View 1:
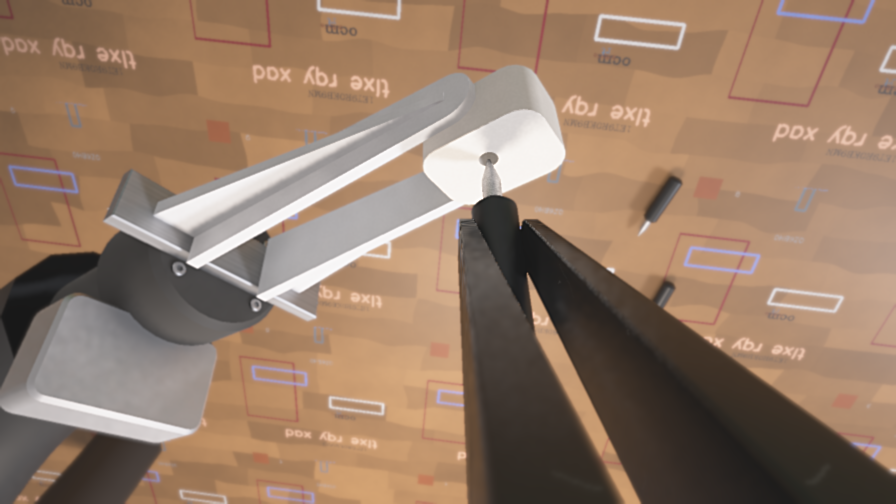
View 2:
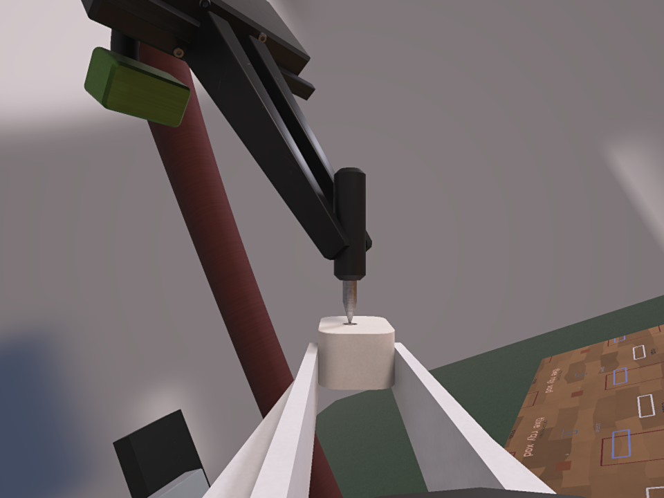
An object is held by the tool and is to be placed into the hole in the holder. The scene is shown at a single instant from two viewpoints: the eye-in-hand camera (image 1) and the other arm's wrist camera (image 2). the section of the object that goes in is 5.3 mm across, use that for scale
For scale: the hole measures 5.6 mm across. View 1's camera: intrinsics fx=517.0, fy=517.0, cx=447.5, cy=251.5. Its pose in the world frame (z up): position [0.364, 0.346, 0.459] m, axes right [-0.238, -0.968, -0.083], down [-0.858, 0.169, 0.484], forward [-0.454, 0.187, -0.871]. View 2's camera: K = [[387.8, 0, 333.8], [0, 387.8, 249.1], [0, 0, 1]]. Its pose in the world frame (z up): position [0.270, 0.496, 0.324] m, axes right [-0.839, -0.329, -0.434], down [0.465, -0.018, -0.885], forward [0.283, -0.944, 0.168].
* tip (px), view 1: (488, 159)
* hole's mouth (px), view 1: (488, 159)
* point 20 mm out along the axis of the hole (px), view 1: (494, 216)
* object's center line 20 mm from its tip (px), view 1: (495, 216)
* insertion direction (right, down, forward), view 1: [-0.04, -0.82, 0.57]
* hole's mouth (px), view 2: (349, 323)
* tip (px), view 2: (349, 323)
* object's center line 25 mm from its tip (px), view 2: (349, 255)
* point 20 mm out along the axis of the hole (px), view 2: (349, 269)
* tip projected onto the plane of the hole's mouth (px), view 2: (349, 323)
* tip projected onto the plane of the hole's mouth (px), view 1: (488, 159)
